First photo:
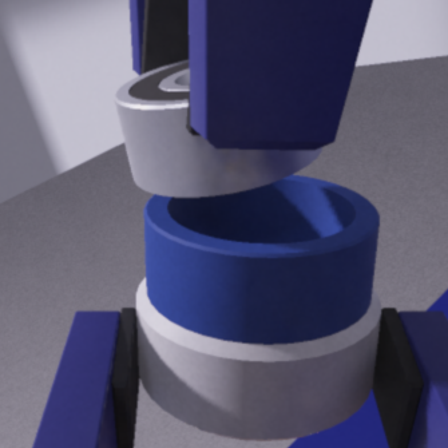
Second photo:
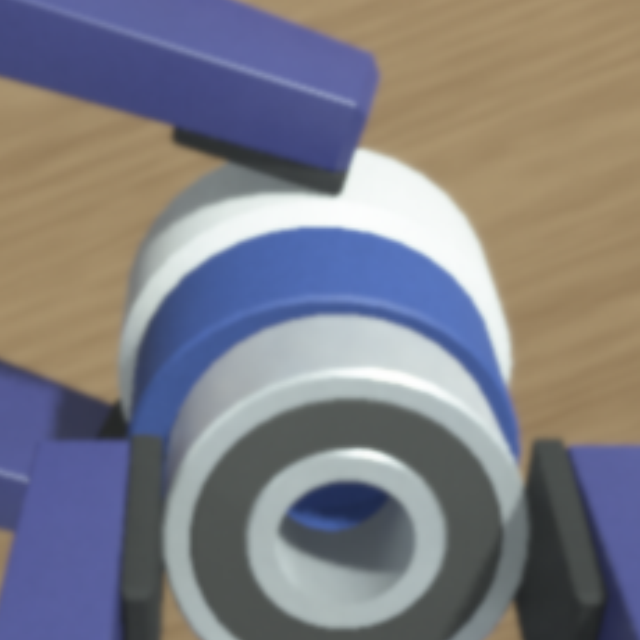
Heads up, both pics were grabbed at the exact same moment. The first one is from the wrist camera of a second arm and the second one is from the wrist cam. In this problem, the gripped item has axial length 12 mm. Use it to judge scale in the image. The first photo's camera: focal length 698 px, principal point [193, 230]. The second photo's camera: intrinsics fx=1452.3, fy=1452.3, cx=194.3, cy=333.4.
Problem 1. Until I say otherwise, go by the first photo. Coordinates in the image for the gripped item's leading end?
[226, 157]
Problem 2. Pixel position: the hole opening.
[260, 206]
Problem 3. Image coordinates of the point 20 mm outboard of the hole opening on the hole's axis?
[265, 64]
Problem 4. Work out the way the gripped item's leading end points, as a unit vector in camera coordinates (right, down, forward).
[0.19, 0.89, 0.42]
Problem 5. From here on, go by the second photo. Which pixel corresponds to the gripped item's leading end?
[332, 473]
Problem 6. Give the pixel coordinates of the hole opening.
[322, 468]
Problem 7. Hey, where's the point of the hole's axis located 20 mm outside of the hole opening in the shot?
[338, 630]
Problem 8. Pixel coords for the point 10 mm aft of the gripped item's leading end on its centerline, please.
[343, 532]
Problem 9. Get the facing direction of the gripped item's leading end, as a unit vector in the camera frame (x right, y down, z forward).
[0.01, -0.34, 0.94]
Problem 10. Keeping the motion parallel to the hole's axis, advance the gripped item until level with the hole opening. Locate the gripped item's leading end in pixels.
[326, 418]
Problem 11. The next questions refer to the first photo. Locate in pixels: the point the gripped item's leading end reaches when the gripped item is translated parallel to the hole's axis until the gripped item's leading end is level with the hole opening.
[225, 209]
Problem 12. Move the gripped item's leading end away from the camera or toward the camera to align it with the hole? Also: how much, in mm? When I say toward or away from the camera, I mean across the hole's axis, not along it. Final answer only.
away, 2 mm
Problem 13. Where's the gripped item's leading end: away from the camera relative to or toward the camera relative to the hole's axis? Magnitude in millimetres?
toward, 2 mm
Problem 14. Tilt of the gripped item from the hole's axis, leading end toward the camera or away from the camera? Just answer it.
away
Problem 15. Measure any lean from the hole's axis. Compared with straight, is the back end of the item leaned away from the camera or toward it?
Toward the camera
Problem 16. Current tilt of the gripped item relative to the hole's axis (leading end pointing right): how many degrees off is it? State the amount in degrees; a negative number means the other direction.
+10.7
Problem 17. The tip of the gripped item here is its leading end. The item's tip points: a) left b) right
b
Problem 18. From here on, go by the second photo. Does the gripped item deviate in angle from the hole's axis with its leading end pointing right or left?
left
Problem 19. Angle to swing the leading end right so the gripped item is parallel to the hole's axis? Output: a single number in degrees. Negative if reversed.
+1.6
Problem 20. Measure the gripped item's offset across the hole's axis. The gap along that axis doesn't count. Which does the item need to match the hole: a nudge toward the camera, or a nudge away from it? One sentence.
It needs a nudge away from the camera.
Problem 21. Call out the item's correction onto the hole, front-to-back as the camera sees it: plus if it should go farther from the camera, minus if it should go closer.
+5 mm
